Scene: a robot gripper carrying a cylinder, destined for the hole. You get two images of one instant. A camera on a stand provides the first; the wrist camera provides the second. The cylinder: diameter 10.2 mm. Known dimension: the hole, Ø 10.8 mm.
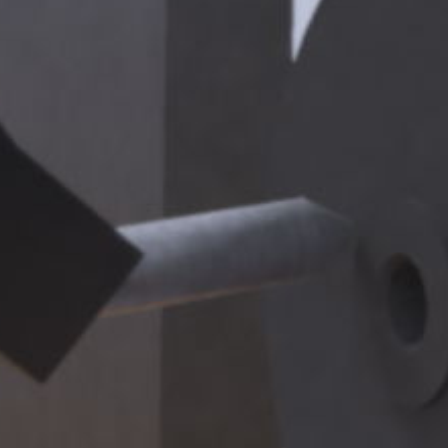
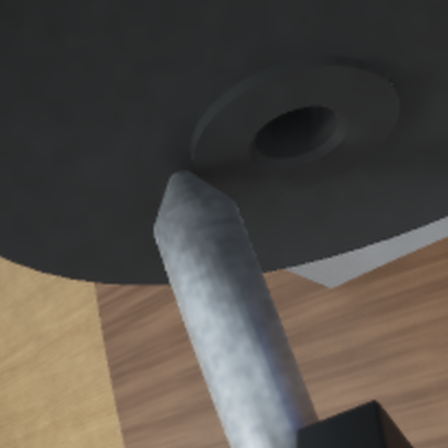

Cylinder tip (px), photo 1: (350, 230)
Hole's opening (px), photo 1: (401, 303)
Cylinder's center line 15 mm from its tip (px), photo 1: (243, 249)
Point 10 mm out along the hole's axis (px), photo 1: (330, 309)
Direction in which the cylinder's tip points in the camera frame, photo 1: [0.81, -0.17, 0.56]
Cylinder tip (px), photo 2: (180, 176)
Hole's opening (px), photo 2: (299, 139)
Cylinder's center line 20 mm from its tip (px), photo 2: (233, 324)
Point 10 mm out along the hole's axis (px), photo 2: (326, 204)
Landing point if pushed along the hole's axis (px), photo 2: (179, 174)
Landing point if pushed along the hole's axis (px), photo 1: (352, 230)

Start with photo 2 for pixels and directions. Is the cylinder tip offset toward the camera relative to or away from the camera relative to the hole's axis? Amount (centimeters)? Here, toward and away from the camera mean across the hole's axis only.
0.13 cm toward

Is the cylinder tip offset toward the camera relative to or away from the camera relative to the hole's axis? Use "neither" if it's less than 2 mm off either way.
neither

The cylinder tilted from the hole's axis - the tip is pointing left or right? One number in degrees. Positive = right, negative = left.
-2

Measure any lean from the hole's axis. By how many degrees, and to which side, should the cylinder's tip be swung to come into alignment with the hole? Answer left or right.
2 degrees, right

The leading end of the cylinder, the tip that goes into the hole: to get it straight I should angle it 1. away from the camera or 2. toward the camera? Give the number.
1

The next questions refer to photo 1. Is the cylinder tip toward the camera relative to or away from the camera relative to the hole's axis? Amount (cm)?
1.16 cm away

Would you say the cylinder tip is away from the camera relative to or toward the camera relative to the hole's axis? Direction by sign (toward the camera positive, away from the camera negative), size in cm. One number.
-1.16
